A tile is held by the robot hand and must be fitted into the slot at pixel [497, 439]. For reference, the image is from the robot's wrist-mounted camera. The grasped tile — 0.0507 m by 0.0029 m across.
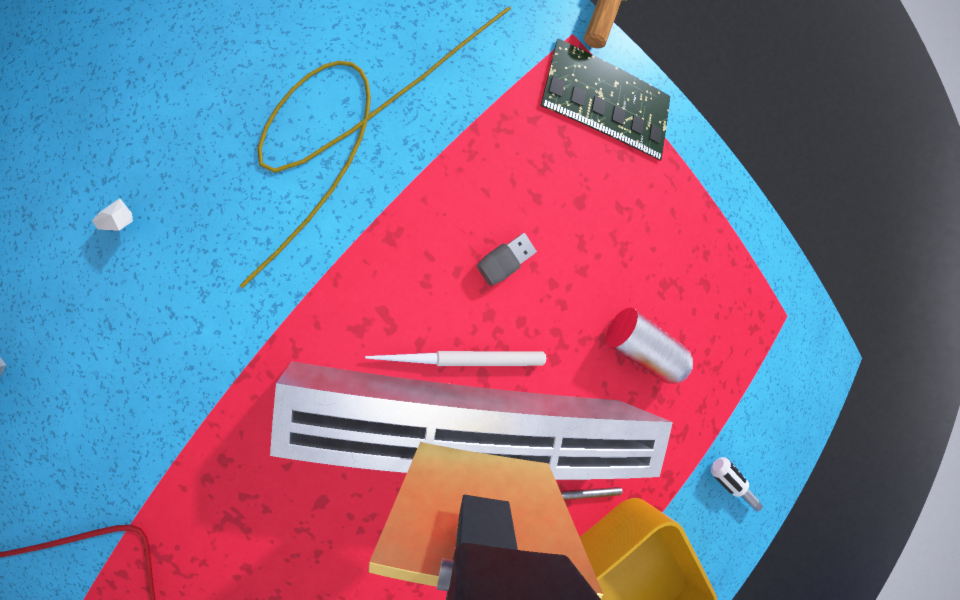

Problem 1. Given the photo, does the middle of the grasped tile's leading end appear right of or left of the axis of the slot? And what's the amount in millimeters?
9.0 mm left

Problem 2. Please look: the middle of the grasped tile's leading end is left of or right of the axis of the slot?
Left
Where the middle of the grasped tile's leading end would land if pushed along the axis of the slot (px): (476, 448)

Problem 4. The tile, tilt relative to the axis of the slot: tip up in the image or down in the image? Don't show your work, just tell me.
Down

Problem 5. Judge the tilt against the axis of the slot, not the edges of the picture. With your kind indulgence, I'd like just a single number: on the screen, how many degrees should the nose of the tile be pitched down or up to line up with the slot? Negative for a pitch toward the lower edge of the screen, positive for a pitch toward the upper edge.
+2°

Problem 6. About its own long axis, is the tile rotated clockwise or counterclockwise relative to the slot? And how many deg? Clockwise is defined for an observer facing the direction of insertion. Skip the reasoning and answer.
1° clockwise
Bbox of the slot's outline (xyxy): [434, 429, 555, 448]
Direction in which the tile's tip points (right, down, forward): [0.00, 0.00, 1.00]
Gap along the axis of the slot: 10.3 mm

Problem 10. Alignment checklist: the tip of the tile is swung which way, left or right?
right

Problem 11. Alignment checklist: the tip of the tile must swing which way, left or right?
left

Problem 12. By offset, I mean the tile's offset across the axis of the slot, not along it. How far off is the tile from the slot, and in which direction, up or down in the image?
2.7 mm down
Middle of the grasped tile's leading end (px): (484, 456)
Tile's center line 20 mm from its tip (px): (484, 475)
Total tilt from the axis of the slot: 17°
